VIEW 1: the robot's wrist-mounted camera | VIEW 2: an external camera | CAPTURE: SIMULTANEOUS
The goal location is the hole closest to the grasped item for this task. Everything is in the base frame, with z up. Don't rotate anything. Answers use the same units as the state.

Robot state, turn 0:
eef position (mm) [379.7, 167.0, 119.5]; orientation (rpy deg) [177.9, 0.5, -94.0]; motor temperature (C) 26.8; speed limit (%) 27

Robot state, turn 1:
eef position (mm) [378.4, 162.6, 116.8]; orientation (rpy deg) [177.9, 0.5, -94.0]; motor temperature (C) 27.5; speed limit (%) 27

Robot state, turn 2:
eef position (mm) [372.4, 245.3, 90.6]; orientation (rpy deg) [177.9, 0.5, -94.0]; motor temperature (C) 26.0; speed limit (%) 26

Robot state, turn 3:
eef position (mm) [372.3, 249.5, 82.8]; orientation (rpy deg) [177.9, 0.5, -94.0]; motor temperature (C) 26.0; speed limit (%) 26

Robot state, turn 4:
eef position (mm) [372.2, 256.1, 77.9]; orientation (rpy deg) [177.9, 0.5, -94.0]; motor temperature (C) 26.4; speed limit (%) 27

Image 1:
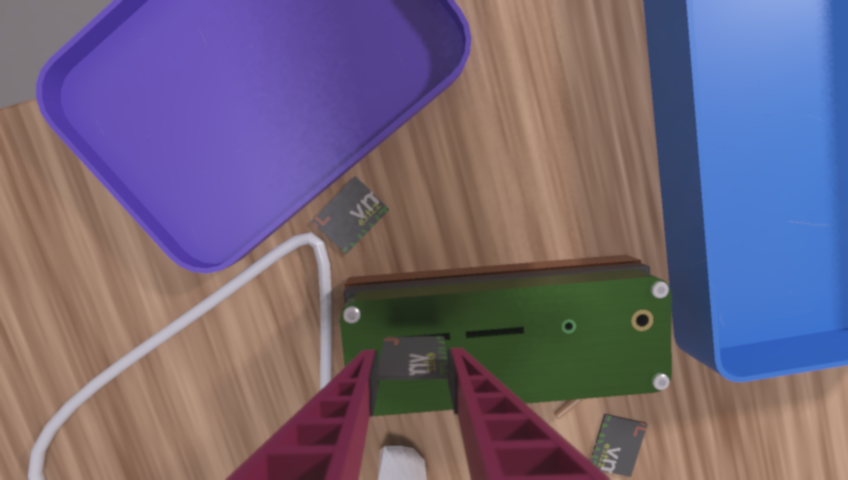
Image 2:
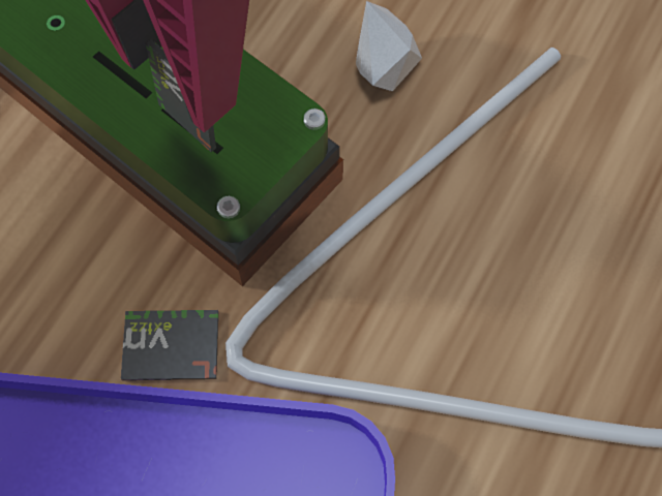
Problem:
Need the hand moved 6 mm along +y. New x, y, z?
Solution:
[372.2, 262.1, 77.9]
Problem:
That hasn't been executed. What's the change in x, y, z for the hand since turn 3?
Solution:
[-0.1, 6.6, -4.9]
